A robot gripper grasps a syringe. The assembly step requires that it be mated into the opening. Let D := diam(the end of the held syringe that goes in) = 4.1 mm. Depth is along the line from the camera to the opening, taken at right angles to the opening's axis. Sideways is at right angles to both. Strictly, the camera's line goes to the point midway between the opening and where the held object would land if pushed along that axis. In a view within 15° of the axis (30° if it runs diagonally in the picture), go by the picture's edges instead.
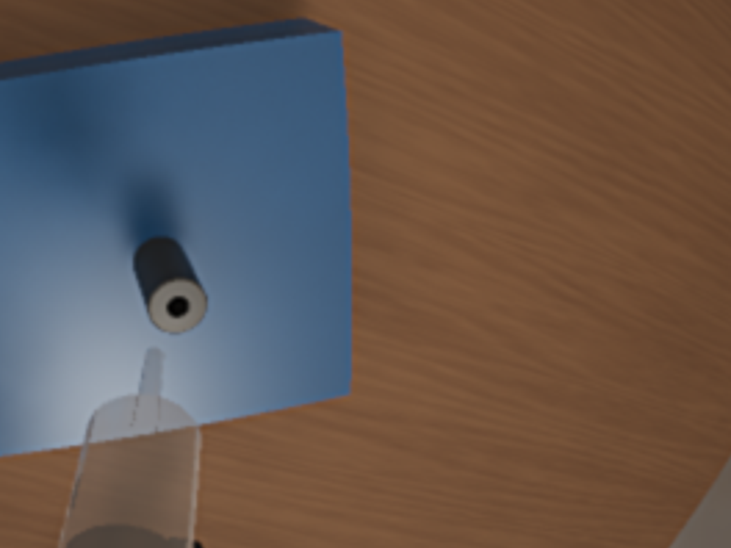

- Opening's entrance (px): [178, 307]
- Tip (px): [155, 355]
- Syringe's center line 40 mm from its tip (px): [129, 524]
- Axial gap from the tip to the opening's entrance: 8 mm
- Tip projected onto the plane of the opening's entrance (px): [148, 334]

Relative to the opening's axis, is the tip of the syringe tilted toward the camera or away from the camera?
Toward

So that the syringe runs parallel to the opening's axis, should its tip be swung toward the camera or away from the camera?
Away

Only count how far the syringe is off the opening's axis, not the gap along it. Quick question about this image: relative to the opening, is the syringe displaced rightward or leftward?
It's displaced leftward.

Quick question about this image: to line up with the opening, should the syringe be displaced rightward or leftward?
It should be displaced rightward.

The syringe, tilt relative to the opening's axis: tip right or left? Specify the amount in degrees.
Right, 14.7°

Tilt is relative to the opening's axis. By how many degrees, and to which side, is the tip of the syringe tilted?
14.7° to the right

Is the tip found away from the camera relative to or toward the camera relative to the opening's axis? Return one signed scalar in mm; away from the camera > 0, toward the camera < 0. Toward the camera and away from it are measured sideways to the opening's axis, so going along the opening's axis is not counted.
+3

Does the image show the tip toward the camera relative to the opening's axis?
No
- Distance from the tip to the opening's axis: 7 mm
